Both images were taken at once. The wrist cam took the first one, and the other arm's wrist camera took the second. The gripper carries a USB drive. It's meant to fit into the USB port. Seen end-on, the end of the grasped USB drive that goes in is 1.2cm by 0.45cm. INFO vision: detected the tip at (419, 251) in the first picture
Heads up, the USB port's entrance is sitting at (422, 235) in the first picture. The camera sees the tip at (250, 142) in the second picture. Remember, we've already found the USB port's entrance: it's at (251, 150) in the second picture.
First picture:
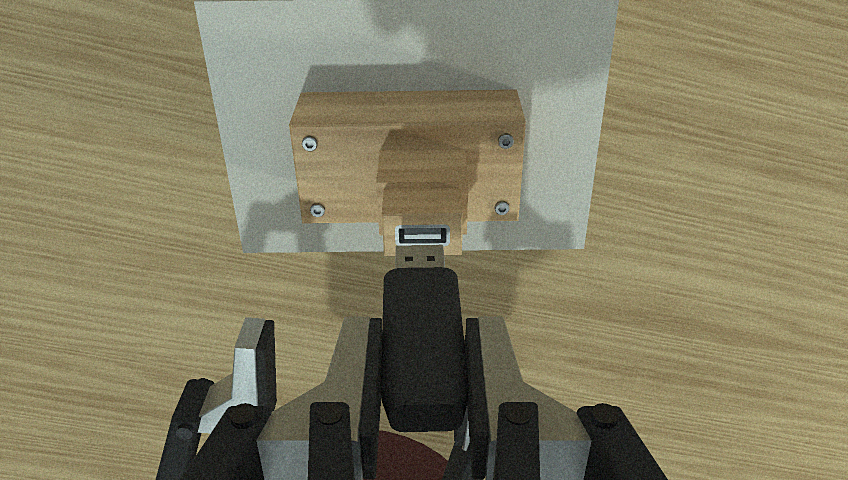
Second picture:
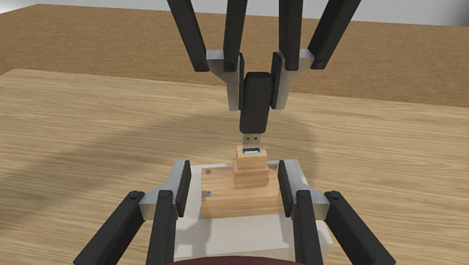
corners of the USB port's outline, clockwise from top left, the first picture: (398, 228), (446, 227), (446, 243), (399, 243)
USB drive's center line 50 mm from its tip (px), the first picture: (425, 409)
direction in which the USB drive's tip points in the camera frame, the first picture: [-0.03, -0.60, 0.80]
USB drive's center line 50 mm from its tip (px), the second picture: (258, 78)
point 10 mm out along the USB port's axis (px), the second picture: (252, 139)
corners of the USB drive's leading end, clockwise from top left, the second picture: (241, 140), (258, 140), (259, 144), (242, 144)
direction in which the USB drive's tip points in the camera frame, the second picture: [-0.05, 0.76, 0.64]
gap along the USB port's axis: 7.3 mm
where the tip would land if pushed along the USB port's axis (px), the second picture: (250, 150)
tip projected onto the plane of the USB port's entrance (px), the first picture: (419, 235)
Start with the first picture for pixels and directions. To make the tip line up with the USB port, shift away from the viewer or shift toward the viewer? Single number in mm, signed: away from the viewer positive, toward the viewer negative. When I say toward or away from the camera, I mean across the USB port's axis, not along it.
0.1
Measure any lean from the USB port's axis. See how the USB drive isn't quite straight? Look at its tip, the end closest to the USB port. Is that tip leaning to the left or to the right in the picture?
Left
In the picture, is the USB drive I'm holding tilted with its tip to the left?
Yes
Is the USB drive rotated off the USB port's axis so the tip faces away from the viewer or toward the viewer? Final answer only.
toward
